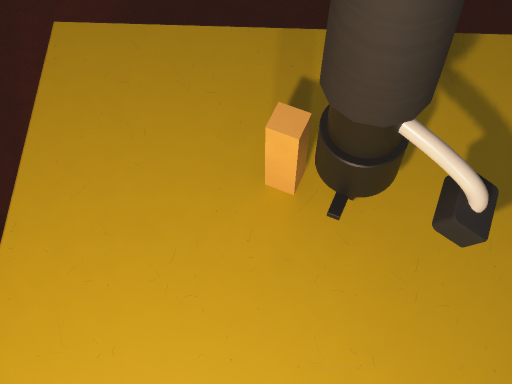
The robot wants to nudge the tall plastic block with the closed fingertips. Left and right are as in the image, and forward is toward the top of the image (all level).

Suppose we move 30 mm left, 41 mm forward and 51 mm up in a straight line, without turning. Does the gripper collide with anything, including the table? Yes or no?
Yes
